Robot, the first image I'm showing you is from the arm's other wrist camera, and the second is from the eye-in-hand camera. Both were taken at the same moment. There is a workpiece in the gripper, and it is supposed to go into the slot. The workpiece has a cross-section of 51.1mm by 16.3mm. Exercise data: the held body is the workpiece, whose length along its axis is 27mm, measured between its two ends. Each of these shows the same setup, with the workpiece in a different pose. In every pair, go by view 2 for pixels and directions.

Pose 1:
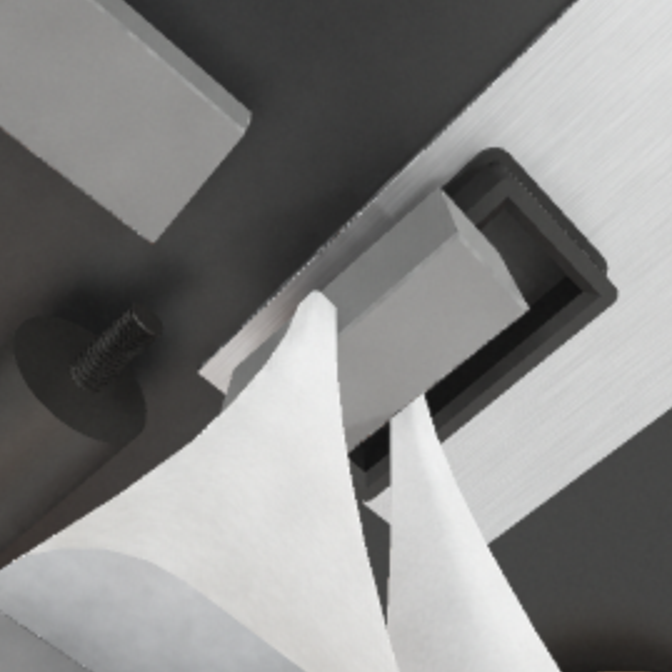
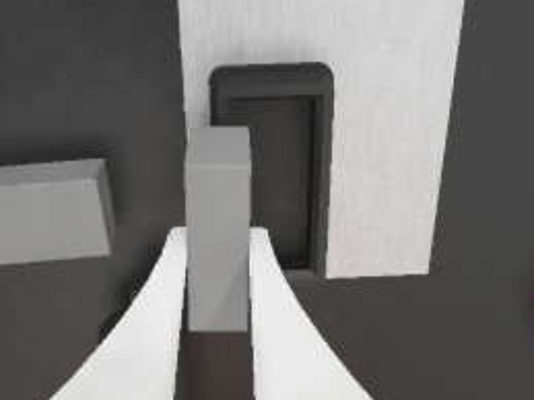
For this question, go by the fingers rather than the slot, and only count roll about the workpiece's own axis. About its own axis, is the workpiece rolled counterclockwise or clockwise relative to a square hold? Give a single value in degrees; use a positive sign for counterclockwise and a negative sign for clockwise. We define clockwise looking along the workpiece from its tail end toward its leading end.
0
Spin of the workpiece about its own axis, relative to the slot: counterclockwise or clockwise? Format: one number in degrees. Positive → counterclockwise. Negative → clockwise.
-2
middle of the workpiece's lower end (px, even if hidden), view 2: x=219, y=205
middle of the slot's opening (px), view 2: x=275, y=194
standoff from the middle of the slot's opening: 1.9 mm

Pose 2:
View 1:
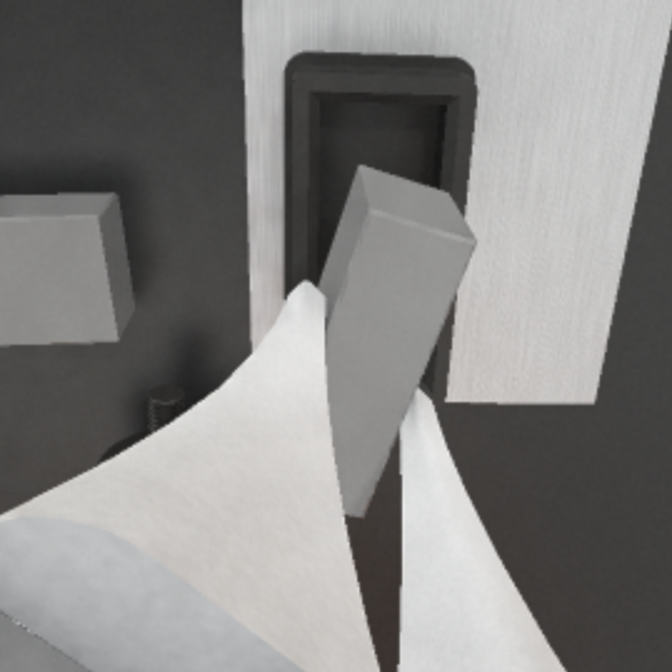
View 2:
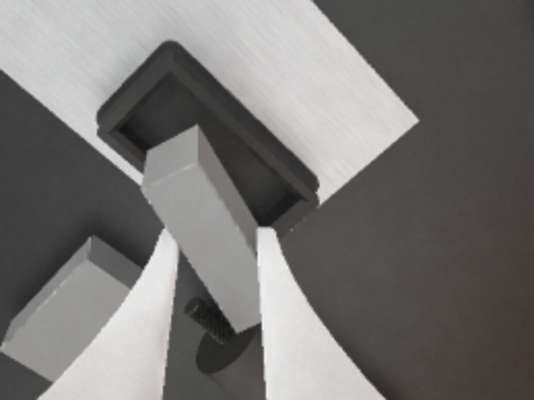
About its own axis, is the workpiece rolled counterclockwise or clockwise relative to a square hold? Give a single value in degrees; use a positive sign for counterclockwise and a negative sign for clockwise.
29
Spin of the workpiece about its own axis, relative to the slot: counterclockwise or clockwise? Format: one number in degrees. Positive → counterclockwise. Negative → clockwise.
-16
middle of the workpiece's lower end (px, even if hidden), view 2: x=216, y=206
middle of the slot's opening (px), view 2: x=212, y=169
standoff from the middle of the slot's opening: 12.3 mm
